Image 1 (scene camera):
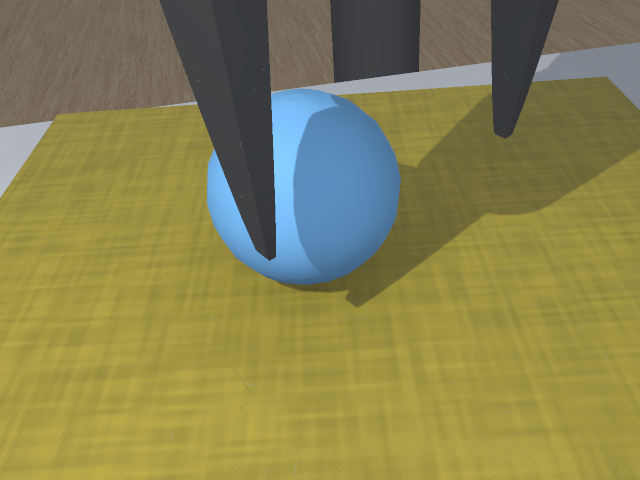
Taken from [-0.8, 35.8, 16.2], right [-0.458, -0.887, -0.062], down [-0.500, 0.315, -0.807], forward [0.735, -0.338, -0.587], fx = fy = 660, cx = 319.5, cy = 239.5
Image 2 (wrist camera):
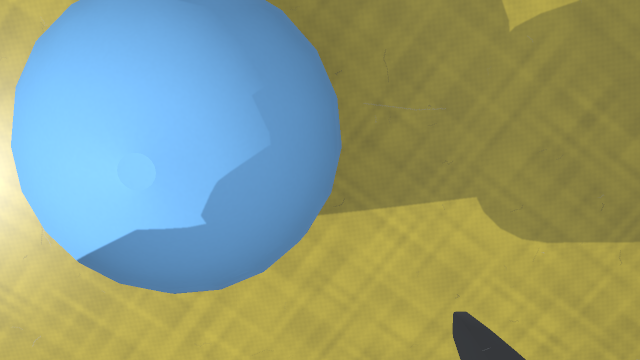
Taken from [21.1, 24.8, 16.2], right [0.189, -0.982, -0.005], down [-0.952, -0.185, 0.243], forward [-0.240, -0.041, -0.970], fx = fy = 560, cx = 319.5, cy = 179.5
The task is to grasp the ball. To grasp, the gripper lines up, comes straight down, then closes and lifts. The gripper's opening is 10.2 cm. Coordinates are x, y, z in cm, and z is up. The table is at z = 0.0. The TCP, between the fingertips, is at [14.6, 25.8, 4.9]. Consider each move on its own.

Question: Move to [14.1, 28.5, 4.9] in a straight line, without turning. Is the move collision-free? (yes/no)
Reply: yes

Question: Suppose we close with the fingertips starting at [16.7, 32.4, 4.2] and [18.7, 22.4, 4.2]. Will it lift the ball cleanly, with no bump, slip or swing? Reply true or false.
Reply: true

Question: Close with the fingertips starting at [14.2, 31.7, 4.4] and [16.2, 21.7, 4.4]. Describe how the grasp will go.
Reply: A finger catches its edge, and pushes it aside.

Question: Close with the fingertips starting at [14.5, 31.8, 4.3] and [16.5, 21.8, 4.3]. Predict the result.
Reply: It slips out as the fingers close.

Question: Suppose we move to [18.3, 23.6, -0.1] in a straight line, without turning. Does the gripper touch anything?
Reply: Yes

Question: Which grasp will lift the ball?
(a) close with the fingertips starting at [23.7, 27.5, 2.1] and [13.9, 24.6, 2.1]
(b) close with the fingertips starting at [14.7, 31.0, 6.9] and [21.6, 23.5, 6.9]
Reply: (a)

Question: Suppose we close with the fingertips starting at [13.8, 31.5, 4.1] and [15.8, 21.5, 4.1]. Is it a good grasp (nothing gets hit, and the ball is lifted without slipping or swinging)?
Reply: No.

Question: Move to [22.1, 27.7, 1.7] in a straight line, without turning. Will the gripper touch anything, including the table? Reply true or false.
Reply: false

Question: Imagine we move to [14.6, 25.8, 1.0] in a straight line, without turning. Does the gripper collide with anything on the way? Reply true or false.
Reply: false
